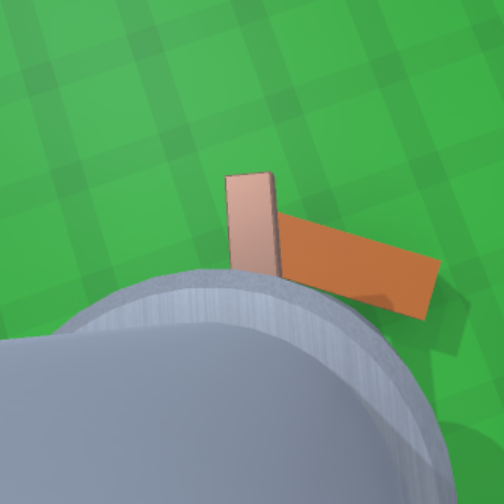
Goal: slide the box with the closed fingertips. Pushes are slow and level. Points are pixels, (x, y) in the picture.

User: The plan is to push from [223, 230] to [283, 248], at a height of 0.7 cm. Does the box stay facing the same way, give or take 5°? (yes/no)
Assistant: yes
